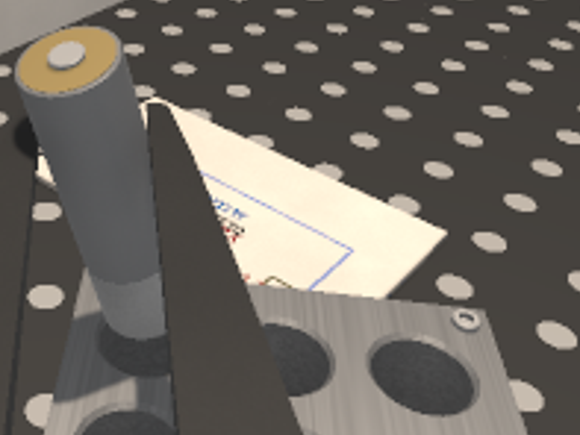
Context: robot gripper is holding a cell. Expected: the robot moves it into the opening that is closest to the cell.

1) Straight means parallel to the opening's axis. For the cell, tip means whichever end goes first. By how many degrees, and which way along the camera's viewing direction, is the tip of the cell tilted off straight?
12° away from the camera
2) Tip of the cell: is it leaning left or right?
Right.
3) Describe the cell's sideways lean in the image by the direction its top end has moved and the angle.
Left, 14°
